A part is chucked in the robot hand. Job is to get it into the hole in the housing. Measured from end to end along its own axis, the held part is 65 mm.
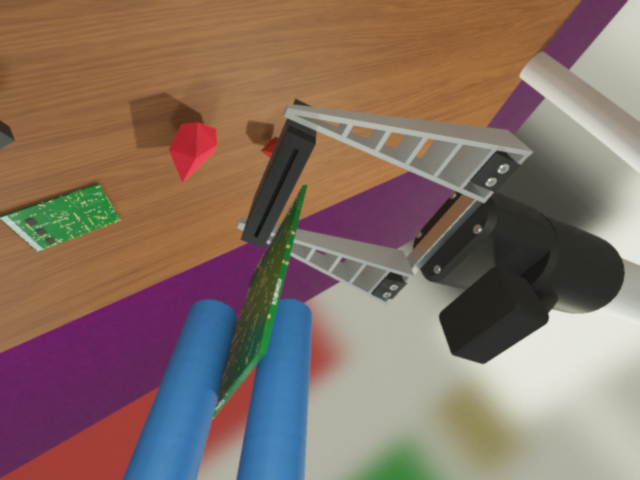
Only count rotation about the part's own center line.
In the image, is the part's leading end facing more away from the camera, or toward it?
away

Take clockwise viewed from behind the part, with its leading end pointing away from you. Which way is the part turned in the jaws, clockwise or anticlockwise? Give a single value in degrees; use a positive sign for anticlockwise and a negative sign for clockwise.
-29

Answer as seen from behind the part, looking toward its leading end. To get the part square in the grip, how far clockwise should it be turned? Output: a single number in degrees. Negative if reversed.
-29
